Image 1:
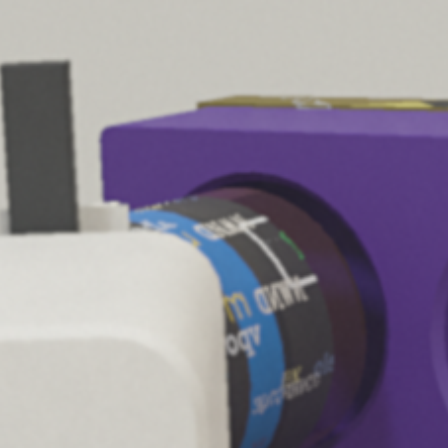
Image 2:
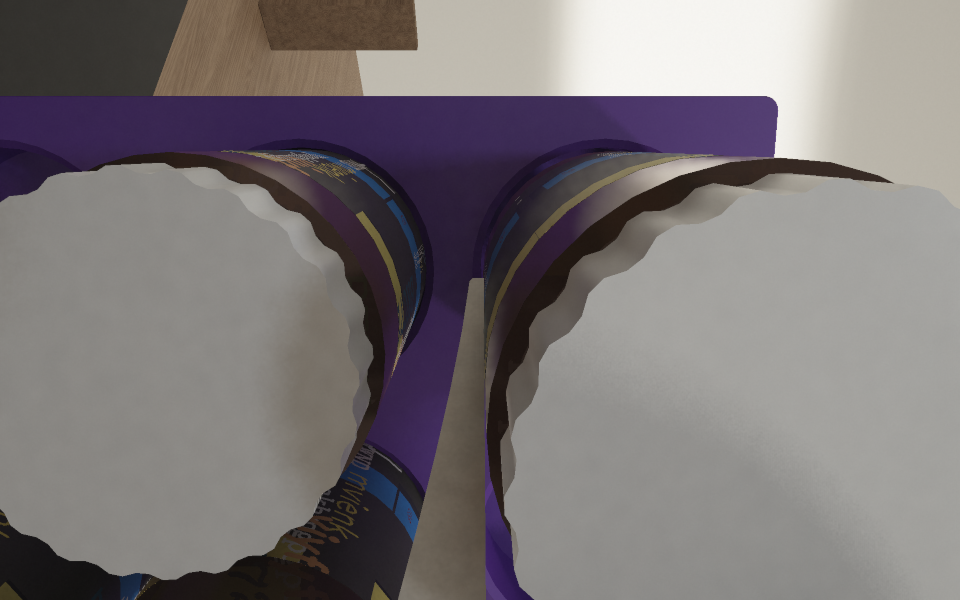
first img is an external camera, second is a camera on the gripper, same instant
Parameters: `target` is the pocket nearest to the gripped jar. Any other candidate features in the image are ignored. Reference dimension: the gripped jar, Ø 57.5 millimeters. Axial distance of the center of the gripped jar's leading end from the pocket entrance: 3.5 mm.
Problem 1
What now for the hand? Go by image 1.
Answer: It's lined up and straight, so slide it straight in.
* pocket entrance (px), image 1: (259, 318)
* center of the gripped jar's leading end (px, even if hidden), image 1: (251, 322)
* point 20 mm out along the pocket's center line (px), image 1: (206, 338)
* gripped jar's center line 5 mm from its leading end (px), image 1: (238, 326)
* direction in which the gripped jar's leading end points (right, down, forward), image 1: [0.58, -0.18, 0.80]
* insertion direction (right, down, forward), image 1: [0.58, -0.18, 0.80]
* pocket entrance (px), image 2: (600, 270)
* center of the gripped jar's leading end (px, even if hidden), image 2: (603, 274)
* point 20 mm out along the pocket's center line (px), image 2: (616, 286)
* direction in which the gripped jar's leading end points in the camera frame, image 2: [0.00, -0.21, 0.98]
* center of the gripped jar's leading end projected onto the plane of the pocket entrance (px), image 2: (600, 271)
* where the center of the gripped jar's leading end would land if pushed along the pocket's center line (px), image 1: (260, 318)
